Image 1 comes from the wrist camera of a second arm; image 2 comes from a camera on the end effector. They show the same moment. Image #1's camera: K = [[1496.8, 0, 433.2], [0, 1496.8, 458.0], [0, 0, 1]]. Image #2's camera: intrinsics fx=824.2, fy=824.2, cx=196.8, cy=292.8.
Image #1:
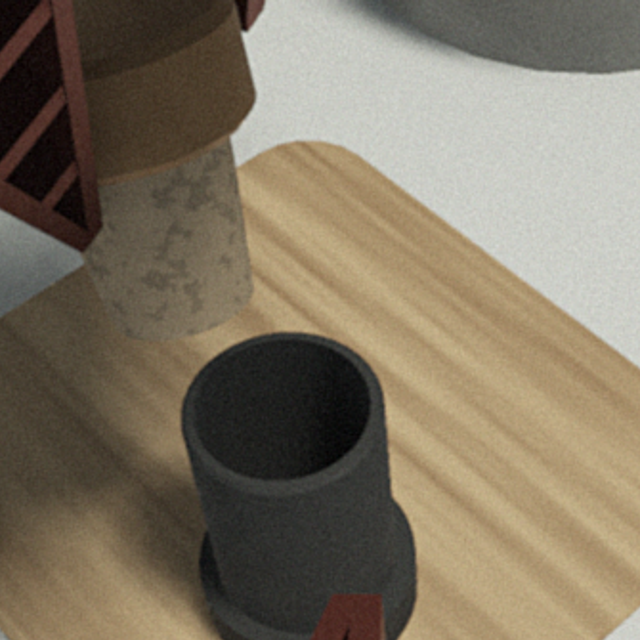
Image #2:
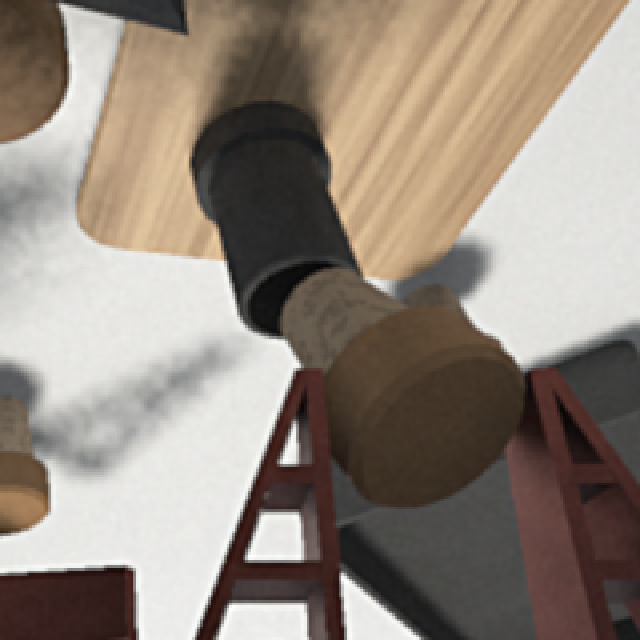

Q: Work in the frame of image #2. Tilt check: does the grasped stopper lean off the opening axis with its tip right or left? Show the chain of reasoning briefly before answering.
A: Tip at (325, 312)
20 mm back along its center line: (416, 406)
If it were straight, that would be at (372, 449)
The difference has a component of 54.0 px right
At about 9.4 px/mm, that's 54.0 / 9.4 = 5.7 mm
Its tail end leans asin(5.7 / 20) = 17° that way, so its tip points left
Final answer: Left
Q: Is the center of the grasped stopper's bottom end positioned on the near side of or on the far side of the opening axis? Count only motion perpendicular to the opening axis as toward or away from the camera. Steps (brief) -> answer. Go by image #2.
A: Image #2: tip at (325, 312), opening at (301, 300)
Image #1: tip at (183, 302), opening at (282, 407)
Let g be the gap along the axis, d the offset away from image #2's camera, and s the offset to the right in image #2
s ≈ 2.5 mm
In image #2 it looks 2.3 mm out along the axis: 0.78 g + 0.62 d - 0.01 s = 2.3
In image #1 it looks -6.9 mm across the axis (right is positive): 0.93 d + 0.38 s = -6.9
Solving: g = 9.7 mm, d = -8.4 mm
Final answer: Near side
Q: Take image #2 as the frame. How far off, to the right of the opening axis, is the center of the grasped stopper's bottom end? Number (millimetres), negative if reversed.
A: 2.5
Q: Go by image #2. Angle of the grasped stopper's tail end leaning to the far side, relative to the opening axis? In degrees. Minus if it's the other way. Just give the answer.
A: -12
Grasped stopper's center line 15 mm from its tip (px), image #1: (134, 141)
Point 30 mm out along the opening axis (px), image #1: (240, 160)
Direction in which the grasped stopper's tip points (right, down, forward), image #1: [0.17, 0.80, 0.58]
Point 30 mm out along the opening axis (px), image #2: (362, 490)
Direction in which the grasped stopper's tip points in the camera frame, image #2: [-0.35, -0.48, 0.80]
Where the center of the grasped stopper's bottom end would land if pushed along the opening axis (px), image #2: (306, 257)
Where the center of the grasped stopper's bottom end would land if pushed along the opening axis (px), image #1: (199, 372)
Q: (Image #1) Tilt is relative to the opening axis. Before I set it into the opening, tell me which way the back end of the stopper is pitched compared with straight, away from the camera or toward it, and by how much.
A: Away from the camera by 20°
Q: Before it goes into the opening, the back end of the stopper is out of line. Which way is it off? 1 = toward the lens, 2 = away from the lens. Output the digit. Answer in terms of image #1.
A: 2
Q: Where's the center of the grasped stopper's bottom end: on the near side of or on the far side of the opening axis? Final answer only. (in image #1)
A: Far side
